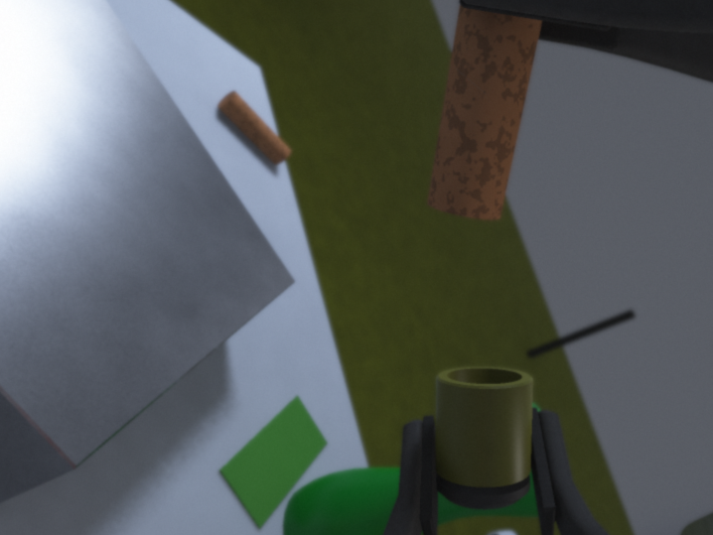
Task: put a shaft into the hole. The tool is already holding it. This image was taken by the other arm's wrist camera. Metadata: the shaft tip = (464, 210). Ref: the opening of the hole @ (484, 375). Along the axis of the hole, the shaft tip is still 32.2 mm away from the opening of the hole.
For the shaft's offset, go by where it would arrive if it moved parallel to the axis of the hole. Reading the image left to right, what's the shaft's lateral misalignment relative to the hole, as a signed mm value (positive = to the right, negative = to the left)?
-5 mm
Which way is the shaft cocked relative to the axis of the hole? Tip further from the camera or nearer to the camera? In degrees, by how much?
Further, 14°
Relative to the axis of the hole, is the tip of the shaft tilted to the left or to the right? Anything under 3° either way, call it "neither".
Left
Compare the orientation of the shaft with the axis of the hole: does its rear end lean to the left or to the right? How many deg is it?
Right, 10°
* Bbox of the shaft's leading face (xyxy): [427, 201, 500, 219]
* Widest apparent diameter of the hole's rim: 75 px
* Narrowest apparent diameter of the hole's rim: 16 px
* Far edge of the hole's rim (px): (484, 368)
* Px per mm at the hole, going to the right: 5.1
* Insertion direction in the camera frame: [-0.02, 0.99, 0.11]
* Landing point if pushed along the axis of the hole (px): (461, 374)
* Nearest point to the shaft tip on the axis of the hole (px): (487, 210)
